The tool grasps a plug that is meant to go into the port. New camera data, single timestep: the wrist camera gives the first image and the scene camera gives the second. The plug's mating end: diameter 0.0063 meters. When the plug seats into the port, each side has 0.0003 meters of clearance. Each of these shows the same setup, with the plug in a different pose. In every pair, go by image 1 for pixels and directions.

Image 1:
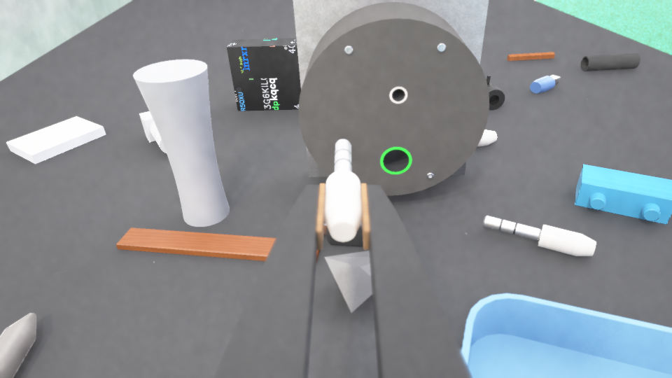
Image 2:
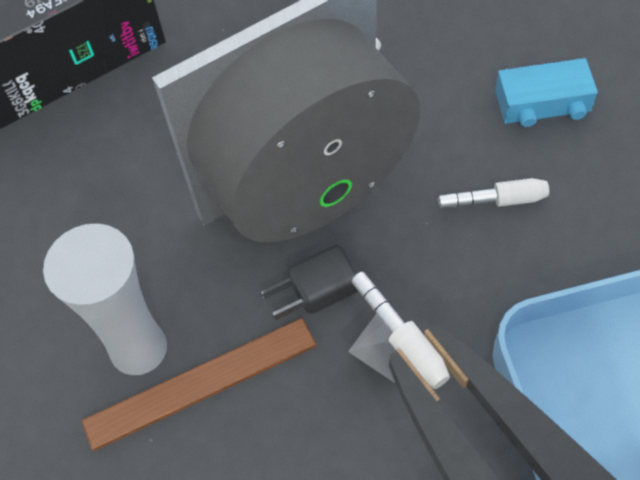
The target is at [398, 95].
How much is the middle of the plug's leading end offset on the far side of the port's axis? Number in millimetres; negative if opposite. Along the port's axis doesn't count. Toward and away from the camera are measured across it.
-4.6

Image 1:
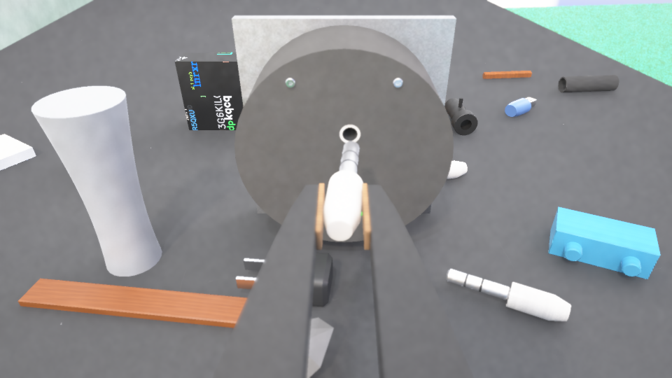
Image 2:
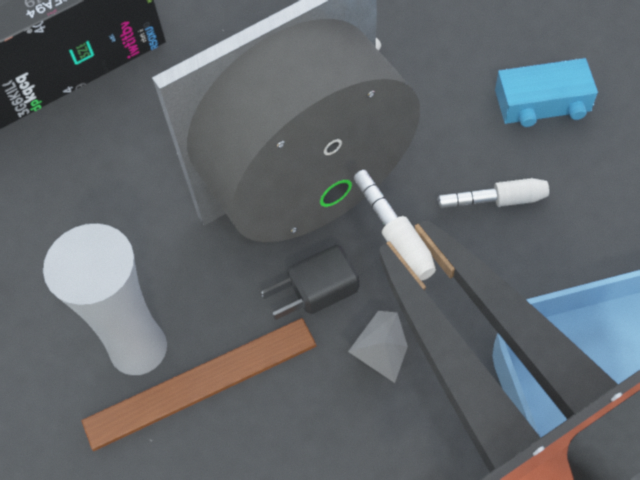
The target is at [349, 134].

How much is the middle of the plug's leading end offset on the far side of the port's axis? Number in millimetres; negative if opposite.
-4.3

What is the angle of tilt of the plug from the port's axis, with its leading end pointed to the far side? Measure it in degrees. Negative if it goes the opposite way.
1
